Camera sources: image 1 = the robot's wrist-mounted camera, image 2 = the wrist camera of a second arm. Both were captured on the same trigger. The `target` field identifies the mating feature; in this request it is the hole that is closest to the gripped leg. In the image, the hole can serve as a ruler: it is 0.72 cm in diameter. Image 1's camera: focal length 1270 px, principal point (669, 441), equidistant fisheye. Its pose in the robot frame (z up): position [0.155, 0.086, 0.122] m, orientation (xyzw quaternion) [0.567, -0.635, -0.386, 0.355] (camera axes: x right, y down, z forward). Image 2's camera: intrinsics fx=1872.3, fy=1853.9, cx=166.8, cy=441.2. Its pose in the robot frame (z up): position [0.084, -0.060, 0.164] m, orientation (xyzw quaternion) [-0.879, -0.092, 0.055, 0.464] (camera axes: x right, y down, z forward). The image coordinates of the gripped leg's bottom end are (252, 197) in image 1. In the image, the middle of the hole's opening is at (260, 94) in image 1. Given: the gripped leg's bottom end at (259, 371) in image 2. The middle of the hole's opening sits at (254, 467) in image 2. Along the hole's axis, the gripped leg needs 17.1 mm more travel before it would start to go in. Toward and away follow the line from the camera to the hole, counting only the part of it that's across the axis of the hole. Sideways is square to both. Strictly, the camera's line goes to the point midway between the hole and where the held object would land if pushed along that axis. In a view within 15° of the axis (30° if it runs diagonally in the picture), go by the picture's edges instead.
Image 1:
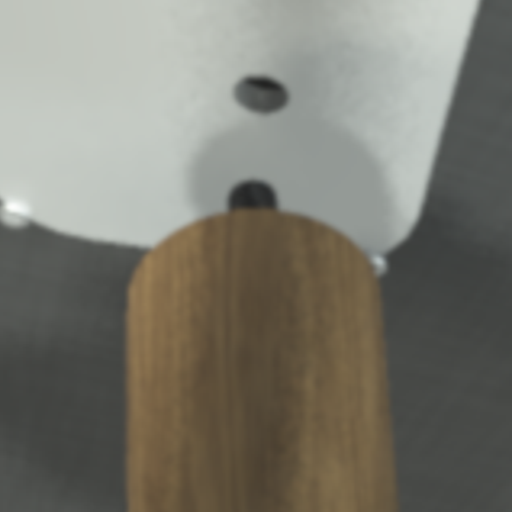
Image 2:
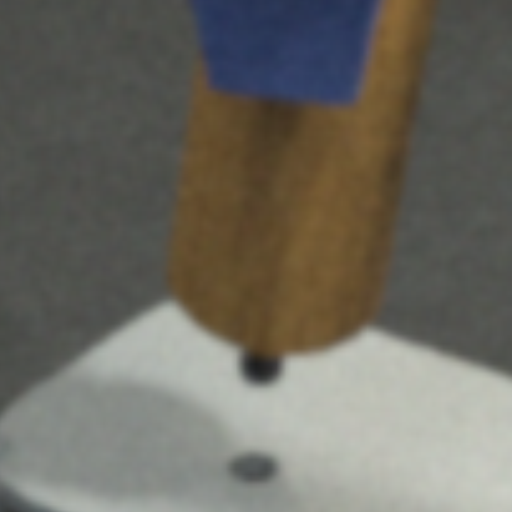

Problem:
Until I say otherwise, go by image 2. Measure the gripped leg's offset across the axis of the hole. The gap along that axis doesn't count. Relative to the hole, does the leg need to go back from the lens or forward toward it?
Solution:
Back from the lens, 2.6 mm.
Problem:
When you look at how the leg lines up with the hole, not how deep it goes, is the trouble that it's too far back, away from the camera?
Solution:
No
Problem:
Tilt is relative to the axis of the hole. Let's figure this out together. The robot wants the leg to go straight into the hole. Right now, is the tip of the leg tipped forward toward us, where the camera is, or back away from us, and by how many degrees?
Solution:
Back away from us, 15 degrees.
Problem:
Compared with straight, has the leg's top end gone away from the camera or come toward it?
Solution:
Toward
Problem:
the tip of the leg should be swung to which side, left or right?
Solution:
right
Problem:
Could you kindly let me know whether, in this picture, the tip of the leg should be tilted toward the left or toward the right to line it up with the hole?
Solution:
The tip should be tilted toward the right.
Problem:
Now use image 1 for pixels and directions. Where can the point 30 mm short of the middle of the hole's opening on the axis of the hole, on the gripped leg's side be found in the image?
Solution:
(216, 298)
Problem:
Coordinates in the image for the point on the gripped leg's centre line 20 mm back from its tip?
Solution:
(254, 324)
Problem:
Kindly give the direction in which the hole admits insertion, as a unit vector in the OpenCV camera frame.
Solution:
[-0.01, -0.89, 0.45]
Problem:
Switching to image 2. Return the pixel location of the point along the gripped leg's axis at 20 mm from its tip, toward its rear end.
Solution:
(278, 261)
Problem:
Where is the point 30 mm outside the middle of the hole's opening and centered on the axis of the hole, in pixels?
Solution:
(258, 275)
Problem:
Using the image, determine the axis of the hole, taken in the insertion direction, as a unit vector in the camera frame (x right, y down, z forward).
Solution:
[0.01, 0.83, 0.56]
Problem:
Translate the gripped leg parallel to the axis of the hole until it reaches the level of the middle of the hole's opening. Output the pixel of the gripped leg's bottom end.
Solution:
(257, 477)
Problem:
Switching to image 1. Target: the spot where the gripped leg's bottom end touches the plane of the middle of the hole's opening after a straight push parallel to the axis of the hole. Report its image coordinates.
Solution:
(276, 87)
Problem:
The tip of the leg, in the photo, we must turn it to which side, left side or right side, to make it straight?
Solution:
right
